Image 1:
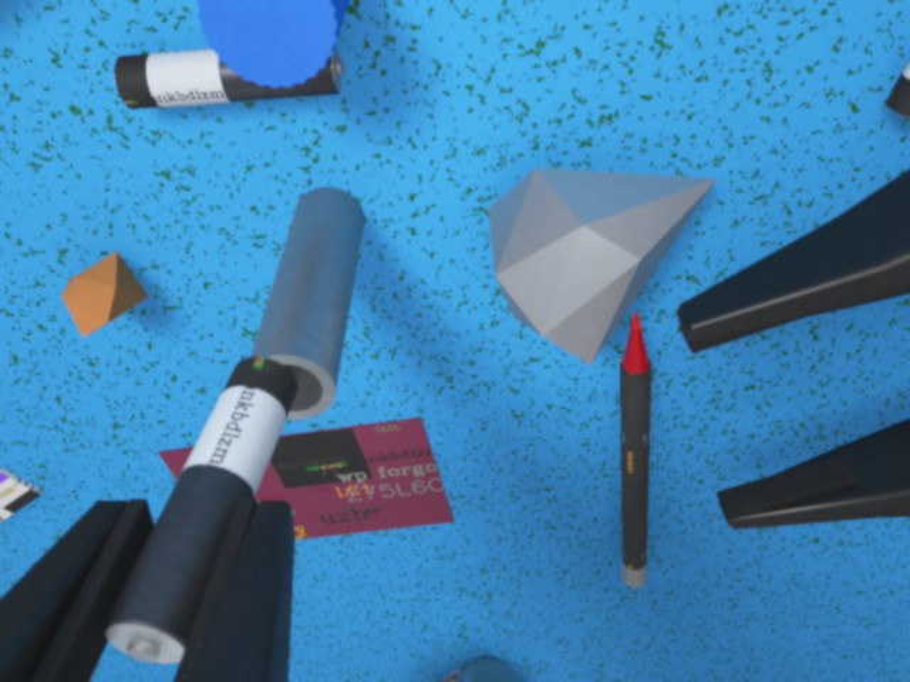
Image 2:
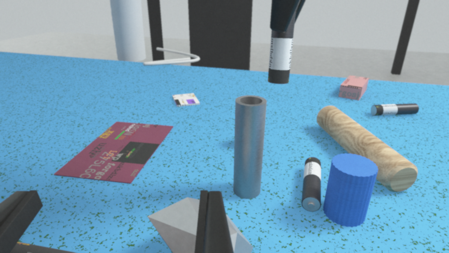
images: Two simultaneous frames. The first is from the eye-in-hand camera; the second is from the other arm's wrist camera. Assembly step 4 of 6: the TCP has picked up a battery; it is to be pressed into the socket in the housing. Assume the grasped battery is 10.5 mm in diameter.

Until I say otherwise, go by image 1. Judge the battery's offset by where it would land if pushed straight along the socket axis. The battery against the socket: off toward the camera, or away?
toward the camera
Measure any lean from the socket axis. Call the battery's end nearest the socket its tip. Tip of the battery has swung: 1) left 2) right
2
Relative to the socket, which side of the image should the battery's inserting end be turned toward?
Left
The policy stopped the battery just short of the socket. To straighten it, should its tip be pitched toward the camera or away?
Its tip should be pitched away from the camera.
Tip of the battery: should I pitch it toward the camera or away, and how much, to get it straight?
Away, 3.7°
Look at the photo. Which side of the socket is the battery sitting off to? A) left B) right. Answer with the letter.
A
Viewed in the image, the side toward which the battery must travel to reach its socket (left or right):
Right
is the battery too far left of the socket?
yes
